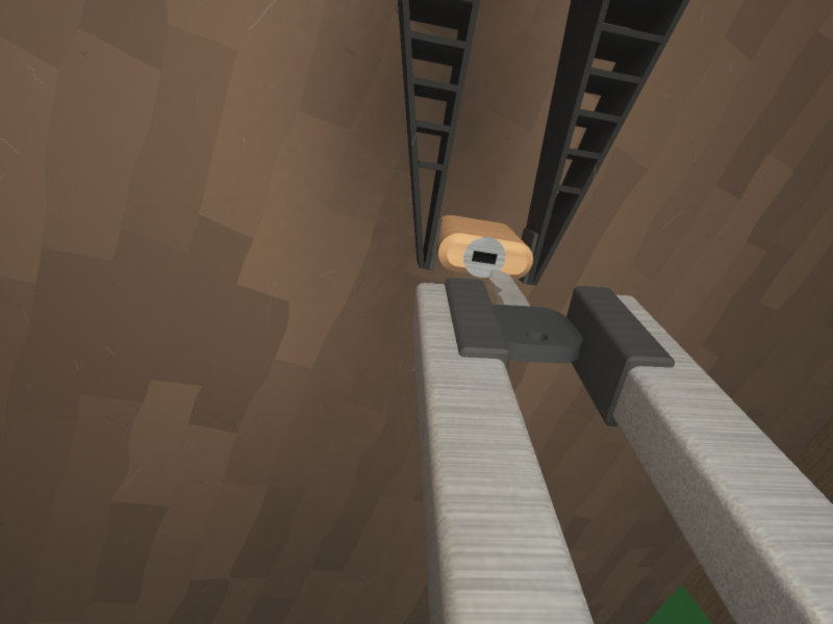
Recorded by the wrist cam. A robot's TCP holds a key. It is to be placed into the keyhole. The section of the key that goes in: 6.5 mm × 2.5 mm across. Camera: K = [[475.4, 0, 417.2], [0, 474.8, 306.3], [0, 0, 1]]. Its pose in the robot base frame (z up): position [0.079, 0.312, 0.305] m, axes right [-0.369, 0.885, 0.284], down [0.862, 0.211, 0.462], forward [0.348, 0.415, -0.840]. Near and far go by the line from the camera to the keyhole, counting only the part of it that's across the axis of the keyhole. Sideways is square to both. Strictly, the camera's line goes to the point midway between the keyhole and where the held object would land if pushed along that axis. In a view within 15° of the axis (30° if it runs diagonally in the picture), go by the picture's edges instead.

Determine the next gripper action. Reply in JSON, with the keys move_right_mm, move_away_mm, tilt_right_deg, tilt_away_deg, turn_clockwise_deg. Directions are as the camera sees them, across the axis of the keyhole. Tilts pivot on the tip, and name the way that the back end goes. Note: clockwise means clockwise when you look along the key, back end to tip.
{"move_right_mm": 0.1, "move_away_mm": 0.1, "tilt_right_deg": 0, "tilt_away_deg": 0, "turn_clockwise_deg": 5}

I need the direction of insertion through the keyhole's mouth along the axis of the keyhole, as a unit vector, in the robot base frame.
[0.00, 0.26, -0.97]

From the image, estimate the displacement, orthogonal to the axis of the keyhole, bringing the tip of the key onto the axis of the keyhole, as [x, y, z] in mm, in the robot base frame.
[0.0, 0.2, 0.0]

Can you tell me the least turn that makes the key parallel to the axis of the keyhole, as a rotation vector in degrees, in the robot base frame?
[0, 0, 0]

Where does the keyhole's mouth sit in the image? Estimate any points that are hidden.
[484, 257]

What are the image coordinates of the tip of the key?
[493, 274]

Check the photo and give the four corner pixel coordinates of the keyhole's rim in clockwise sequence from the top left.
[473, 250], [497, 254], [495, 264], [471, 261]

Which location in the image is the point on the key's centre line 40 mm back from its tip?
[535, 344]

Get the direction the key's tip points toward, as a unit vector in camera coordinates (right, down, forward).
[-0.05, -0.39, 0.92]

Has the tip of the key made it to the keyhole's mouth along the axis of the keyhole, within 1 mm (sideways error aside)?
No

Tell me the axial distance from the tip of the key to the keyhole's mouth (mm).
14.8 mm

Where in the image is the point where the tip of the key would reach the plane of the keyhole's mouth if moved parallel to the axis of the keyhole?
[483, 257]

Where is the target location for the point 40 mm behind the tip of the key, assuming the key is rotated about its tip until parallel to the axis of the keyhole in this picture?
[535, 344]
